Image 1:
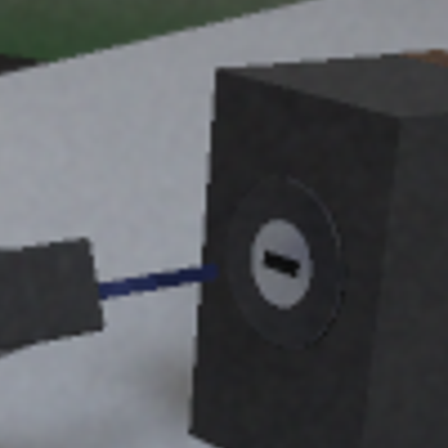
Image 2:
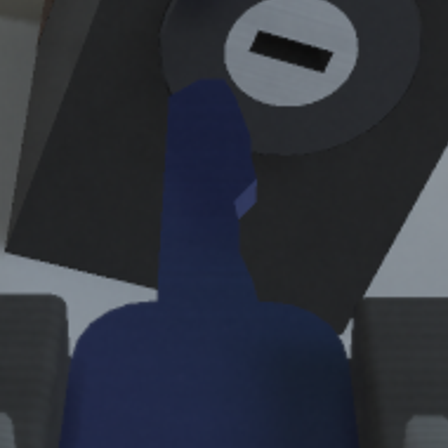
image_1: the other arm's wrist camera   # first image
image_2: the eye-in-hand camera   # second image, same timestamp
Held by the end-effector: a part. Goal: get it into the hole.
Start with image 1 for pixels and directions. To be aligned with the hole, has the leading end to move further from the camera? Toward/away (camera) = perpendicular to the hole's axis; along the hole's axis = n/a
no
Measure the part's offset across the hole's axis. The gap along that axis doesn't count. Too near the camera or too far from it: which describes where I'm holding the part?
Too far from it.
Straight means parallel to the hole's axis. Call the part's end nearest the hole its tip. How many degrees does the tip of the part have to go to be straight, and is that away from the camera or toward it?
3°, away from the camera
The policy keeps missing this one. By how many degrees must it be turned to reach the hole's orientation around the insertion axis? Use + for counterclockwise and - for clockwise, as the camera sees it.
-20°
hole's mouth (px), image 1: (281, 264)
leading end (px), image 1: (212, 271)
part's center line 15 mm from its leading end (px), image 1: (143, 283)
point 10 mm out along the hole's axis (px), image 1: (238, 271)
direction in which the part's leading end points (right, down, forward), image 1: [0.79, -0.27, 0.55]
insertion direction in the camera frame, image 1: [0.76, -0.27, 0.59]
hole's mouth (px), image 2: (291, 51)
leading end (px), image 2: (211, 89)
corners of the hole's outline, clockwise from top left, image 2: (258, 29), (334, 51), (323, 73), (248, 51)
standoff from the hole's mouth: 8 mm
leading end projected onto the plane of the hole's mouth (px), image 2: (209, 47)
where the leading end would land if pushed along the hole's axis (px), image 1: (245, 265)
